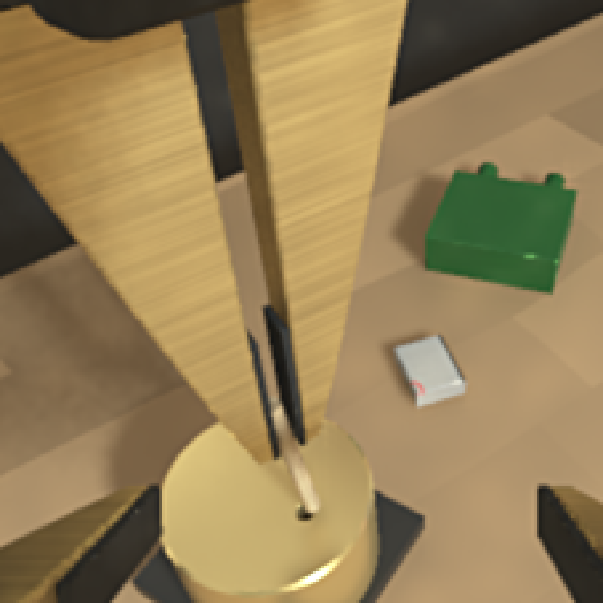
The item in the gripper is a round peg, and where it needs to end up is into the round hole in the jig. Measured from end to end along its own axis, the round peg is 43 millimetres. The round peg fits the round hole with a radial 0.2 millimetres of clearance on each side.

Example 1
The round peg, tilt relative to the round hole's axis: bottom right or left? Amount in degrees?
5.7 degrees right

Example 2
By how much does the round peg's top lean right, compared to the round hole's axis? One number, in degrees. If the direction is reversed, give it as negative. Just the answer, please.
-5.7

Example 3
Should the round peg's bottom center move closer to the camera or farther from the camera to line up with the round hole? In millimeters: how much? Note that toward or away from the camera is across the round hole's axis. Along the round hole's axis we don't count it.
0.1 mm closer

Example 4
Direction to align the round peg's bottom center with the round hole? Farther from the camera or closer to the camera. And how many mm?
0.1 mm closer
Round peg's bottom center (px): [312, 505]
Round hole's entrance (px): [304, 512]
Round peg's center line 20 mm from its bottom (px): [294, 462]
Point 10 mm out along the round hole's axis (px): [299, 491]
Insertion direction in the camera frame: [0.05, 0.66, 0.75]
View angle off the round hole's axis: 31.1 degrees
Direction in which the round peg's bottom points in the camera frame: [0.15, 0.64, 0.75]
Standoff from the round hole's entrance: 2.5 mm
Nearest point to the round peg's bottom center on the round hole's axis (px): [303, 507]
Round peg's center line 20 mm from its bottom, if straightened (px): [303, 460]
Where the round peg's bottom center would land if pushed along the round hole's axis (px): [313, 510]
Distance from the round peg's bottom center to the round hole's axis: 2.4 mm
